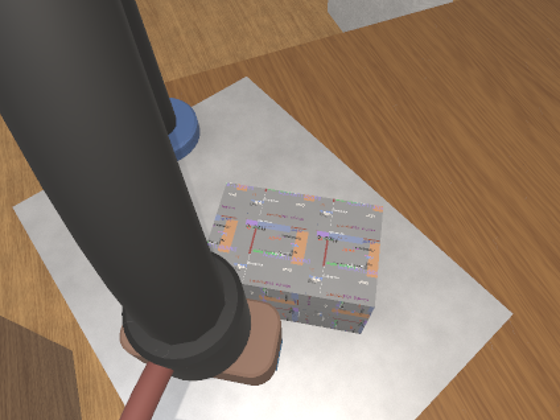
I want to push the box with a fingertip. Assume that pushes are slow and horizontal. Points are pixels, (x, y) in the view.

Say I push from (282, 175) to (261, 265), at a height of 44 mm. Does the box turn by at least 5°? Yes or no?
Yes
